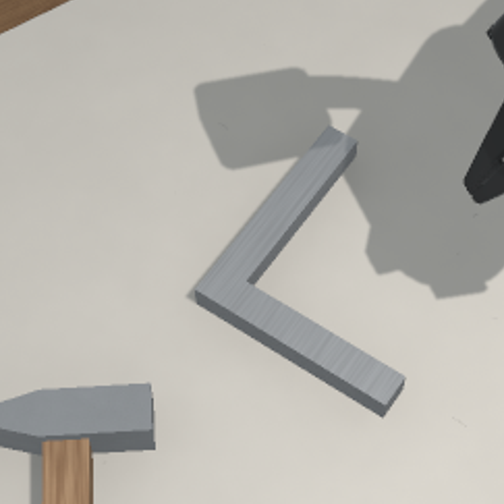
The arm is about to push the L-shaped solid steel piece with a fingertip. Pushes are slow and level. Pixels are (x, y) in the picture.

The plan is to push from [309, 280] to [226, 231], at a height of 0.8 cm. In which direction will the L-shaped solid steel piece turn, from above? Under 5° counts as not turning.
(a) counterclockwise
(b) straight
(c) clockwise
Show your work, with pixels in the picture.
In the picture, it goes mostly left.
The center of mass is at [293, 273].
The push's line passes through the center of mass.
Pushing left, through the center of mass, slides it with almost no turn.
Answer: b
